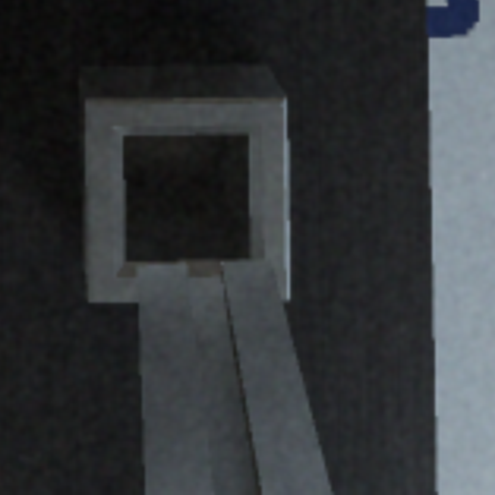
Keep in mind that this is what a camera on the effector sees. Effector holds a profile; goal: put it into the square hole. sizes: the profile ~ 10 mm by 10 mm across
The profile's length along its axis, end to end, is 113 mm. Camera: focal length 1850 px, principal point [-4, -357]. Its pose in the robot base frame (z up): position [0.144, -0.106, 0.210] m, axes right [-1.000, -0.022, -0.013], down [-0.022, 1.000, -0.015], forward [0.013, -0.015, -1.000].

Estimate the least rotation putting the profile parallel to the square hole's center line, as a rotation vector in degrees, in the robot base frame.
[0, -3, 0]

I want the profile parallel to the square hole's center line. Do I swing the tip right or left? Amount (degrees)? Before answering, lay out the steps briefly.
Tip at [208, 329]
20 mm back along its center line: [224, 441]
If it were straight, that would be at [240, 440]
The difference has a component of 15.8 px left
At about 15.59 px/mm, that's 15.8 / 15.59 = 1.0 mm
Its rear end leans asin(1.0 / 20) = 3° that way, so its tip points right
Answer: 3° left

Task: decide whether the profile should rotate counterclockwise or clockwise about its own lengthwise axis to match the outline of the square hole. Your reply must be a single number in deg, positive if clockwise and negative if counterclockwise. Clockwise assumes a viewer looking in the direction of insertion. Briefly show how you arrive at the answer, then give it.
Across its tip, its midline runs from [142, 332] to [276, 326]
Matched to the square hole, that would run from [142, 329] to [276, 330]
So it's rolled about 3° counterclockwise
Answer: 3

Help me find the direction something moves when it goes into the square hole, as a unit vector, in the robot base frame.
[0.00, 0.00, -1.00]

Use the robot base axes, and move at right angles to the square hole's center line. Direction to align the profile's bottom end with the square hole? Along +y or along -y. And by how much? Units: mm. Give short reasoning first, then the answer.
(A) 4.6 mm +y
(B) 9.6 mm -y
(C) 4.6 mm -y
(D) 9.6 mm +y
Move right ≈ 1.3 mm, along [-0.95, -0.31, 0.00]
Move farther from the camera ≈ -4.4 mm, along [-0.31, 0.95, 0.00]
y: 1.3 × -0.31 + -4.4 × 0.95 = -4.6 mm
Answer: C

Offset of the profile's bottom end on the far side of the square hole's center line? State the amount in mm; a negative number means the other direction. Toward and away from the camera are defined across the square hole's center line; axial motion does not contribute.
4.4

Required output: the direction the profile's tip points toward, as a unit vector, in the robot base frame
[-0.05, 0.00, -1.00]
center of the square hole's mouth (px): [187, 201]
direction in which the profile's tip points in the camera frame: [0.06, 0.01, 1.00]
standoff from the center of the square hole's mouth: 17.4 mm
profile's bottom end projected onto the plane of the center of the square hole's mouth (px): [187, 256]
